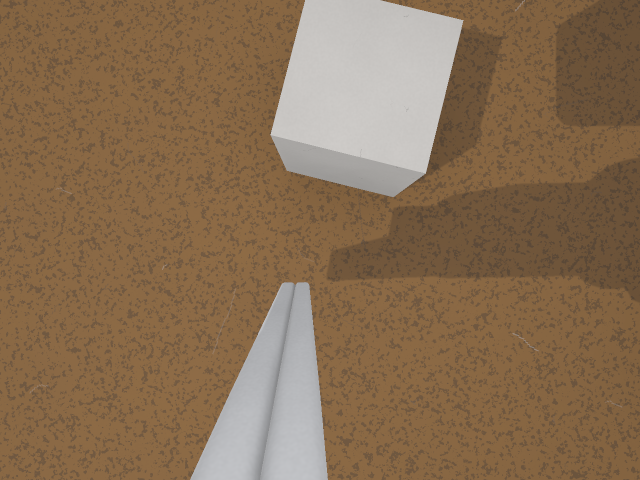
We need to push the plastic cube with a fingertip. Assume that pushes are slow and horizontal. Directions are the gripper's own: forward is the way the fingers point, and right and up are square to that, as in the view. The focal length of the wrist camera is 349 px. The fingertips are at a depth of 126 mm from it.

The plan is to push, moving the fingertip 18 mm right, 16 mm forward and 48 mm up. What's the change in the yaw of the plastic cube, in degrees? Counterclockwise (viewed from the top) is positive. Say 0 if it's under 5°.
0

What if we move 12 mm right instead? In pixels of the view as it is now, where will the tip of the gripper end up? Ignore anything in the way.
(328, 294)
